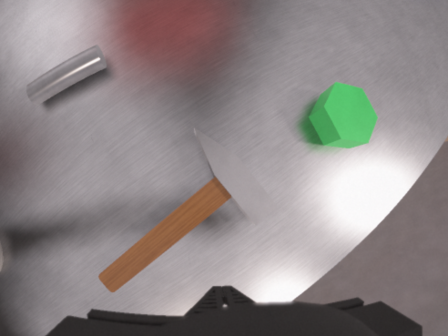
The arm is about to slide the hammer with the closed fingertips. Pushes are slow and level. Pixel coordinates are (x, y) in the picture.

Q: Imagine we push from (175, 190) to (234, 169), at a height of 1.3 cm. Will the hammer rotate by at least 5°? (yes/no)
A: yes
